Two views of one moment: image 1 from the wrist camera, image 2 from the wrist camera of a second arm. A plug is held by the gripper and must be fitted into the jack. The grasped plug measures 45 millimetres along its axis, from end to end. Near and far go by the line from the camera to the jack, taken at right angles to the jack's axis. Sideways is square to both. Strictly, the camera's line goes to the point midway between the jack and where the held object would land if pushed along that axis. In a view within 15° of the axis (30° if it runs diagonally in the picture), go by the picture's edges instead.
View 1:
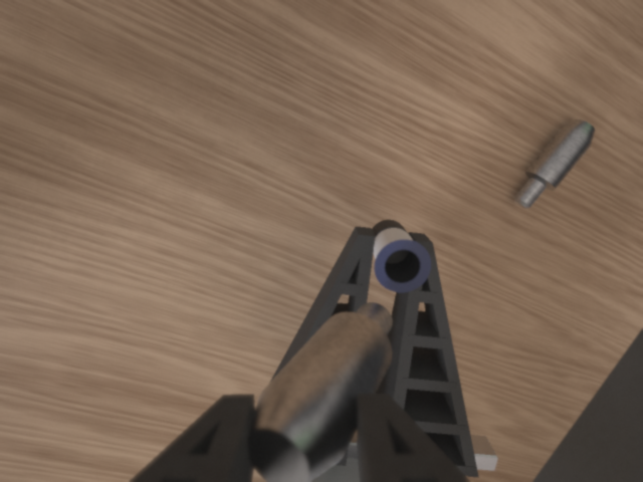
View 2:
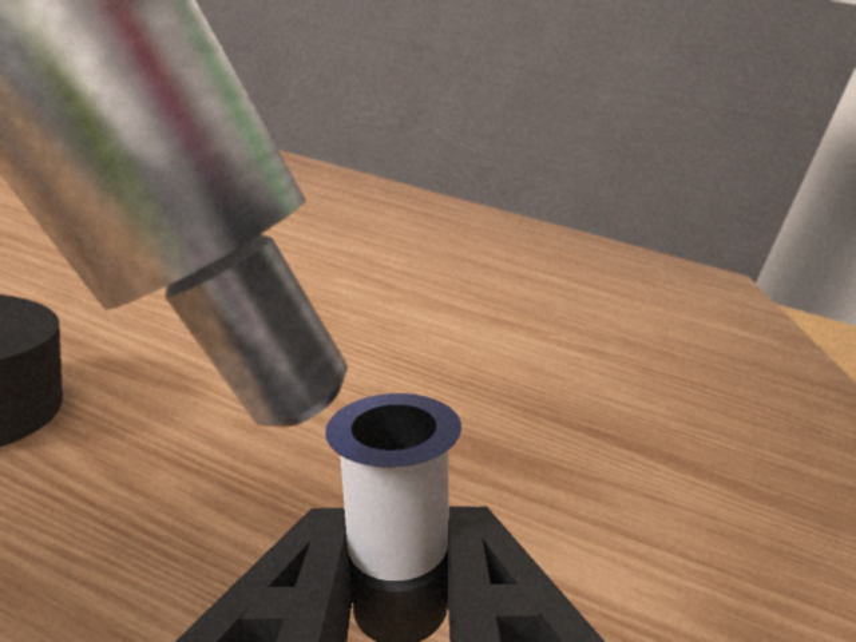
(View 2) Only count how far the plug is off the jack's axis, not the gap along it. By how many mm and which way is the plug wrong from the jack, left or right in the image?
7.5 mm left
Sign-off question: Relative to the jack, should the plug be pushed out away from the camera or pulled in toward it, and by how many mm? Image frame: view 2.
Out away from the camera, 9.0 mm
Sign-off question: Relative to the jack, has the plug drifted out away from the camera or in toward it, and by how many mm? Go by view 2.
In toward the camera, 9.0 mm
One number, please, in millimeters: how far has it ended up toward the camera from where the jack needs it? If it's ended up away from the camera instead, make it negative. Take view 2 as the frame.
+9.0 mm
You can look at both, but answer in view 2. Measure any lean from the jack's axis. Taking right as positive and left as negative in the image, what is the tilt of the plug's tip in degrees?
24.5°
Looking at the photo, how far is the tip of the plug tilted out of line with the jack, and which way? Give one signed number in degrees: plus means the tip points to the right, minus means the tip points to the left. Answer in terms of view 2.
24.5°
